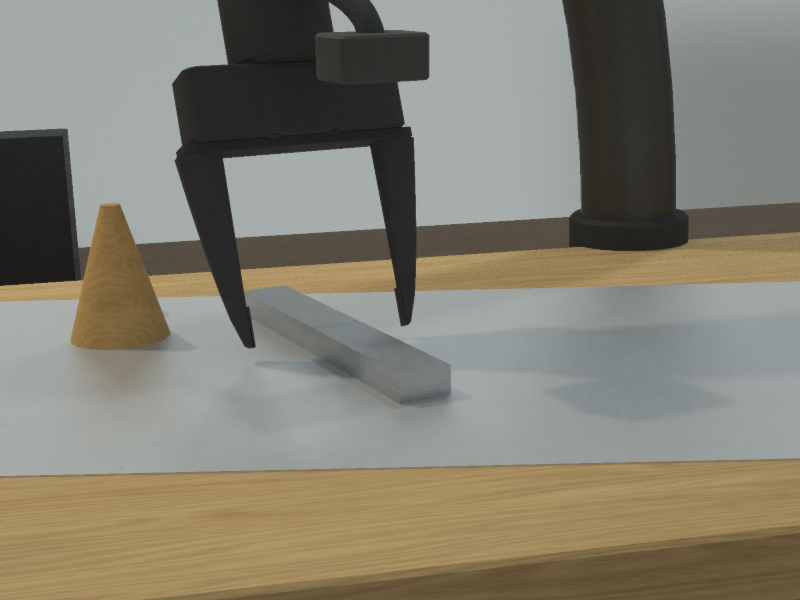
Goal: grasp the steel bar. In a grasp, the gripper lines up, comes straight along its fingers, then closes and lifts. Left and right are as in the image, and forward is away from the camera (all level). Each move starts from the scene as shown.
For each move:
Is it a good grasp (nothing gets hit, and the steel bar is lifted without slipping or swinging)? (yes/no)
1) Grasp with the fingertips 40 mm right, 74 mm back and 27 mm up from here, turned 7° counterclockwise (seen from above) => no
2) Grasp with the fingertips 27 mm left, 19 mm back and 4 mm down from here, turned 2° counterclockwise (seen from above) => no
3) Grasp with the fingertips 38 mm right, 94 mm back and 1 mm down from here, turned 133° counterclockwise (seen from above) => no
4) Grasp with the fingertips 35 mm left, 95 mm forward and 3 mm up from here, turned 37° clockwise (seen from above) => no
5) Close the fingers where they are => yes
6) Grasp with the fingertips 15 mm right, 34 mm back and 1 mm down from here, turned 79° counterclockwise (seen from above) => no
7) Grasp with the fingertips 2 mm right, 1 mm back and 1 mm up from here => yes
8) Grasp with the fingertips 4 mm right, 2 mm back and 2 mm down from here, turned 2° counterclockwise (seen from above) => yes
